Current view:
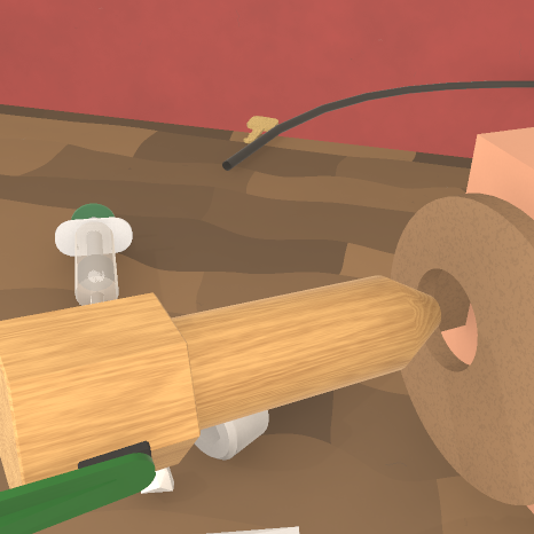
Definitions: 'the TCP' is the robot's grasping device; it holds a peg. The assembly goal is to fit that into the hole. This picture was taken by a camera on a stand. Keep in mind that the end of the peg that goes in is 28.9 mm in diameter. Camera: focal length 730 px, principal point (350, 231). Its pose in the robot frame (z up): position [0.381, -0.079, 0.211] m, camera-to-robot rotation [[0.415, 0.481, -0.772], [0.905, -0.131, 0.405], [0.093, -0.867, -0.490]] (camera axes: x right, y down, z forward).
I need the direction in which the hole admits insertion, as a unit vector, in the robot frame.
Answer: [-0.06, 1.00, 0.00]

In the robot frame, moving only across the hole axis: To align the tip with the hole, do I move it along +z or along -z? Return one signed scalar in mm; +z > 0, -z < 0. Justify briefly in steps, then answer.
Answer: Move down in the image ≈ 3.8 mm, along [0.67, 0.04, -0.74]
Move farther from the camera ≈ 10.2 mm, along [-0.74, -0.05, -0.67]
z: 3.8 × -0.74 + 10.2 × -0.67 = -9.6 mm
So: -9.6

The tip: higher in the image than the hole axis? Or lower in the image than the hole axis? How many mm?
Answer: Higher, 3.8 mm

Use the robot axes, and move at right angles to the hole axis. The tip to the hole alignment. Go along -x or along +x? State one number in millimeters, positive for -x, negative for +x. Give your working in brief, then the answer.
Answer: Move down in the image ≈ 3.8 mm, along [0.67, 0.04, -0.74]
Move farther from the camera ≈ 10.2 mm, along [-0.74, -0.05, -0.67]
x: 3.8 × 0.67 + 10.2 × -0.74 = -5.0 mm
So: 5.0

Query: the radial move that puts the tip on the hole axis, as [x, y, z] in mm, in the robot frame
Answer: [-5.0, -0.3, -9.6]

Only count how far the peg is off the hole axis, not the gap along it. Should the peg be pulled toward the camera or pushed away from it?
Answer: pushed

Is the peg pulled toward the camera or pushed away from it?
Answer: pulled

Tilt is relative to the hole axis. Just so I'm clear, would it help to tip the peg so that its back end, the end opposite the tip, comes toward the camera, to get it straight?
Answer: No

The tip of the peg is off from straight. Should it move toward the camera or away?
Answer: toward

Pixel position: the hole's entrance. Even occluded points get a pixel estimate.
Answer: (444, 320)

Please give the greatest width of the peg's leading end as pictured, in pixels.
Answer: 35 px

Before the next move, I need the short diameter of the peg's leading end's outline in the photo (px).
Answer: 21 px

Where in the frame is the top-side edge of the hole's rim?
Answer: (431, 269)

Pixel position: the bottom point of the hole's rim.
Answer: (458, 371)

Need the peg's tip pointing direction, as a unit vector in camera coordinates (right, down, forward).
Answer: [0.83, -0.14, 0.54]

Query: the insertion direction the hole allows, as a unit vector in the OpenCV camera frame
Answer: [0.88, -0.16, 0.45]

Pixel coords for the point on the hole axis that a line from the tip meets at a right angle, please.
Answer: (417, 327)

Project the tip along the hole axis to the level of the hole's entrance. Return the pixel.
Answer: (458, 304)

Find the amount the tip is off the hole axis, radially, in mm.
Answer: 10.9 mm
